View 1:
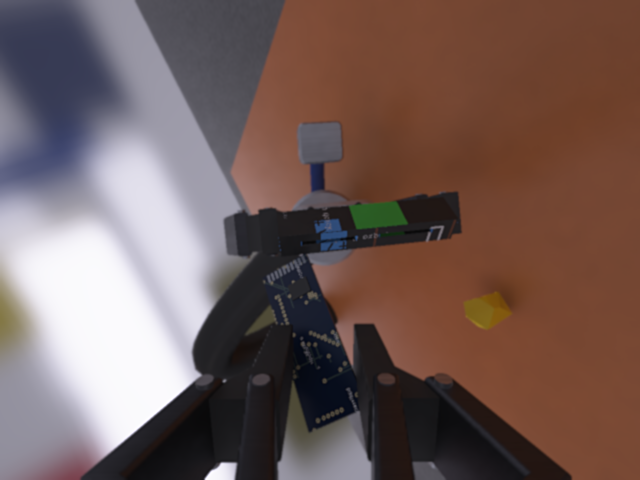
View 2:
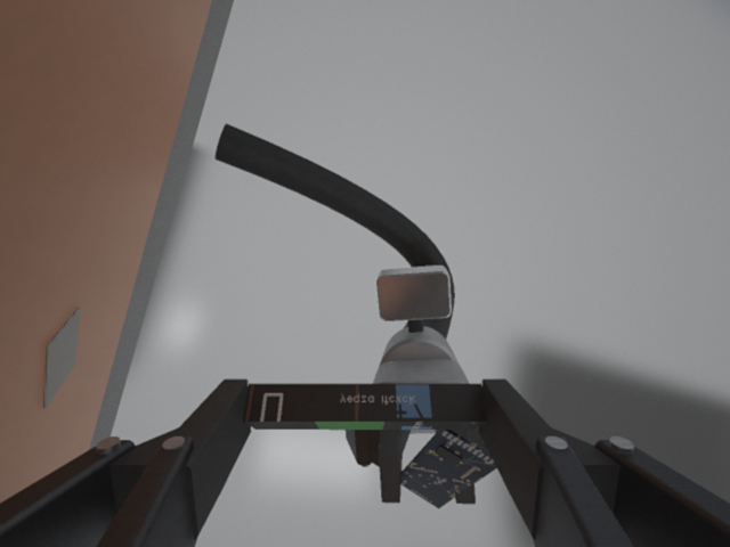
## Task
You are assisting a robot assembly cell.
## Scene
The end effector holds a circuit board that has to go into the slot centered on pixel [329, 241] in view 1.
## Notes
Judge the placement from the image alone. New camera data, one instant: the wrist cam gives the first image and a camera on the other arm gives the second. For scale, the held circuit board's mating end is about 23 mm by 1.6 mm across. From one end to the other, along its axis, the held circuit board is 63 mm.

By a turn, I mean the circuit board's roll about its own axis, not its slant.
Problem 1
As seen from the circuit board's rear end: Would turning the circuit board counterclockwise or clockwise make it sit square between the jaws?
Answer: Clockwise

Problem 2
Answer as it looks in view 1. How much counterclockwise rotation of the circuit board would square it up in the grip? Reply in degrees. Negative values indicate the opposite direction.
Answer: -25

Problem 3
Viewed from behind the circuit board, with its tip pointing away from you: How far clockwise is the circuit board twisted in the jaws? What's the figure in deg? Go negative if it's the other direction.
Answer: -25

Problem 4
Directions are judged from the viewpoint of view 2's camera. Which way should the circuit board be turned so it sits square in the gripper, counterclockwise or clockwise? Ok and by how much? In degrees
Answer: Counterclockwise, 25°
